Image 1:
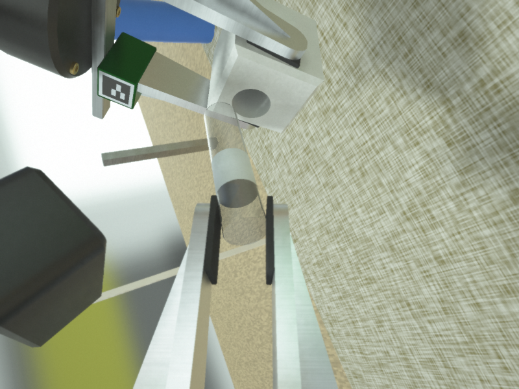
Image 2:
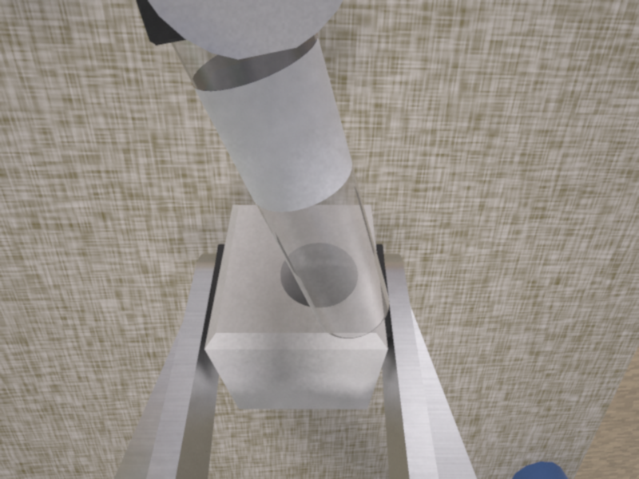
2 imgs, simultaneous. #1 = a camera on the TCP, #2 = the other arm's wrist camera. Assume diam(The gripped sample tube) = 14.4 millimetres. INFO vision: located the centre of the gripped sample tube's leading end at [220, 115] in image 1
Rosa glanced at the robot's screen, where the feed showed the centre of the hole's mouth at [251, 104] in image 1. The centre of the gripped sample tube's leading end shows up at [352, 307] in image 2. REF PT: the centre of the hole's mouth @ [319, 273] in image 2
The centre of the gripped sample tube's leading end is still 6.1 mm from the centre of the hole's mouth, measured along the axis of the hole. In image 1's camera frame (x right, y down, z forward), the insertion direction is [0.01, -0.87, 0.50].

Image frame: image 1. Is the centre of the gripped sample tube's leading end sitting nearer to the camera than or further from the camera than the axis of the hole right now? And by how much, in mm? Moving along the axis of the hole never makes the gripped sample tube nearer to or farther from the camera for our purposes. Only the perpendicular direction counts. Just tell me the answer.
Further, 2 mm
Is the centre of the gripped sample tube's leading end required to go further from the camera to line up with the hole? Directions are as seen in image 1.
No
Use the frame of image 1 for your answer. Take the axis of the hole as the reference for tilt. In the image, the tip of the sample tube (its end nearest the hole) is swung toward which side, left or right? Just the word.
left
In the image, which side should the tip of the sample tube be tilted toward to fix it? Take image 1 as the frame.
Right
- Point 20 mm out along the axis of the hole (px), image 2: [319, 212]
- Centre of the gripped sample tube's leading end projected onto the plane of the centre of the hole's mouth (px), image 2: [350, 322]
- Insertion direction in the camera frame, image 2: [0.00, 0.63, 0.78]
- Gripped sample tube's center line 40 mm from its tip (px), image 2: [280, 125]
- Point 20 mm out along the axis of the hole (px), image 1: [250, 138]
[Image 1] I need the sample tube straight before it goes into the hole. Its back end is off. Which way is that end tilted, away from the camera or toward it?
Toward the camera.
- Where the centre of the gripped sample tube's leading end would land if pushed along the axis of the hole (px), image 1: [221, 105]
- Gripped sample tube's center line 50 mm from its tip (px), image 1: [238, 197]
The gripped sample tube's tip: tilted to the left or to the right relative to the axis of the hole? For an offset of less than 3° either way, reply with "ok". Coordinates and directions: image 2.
Right
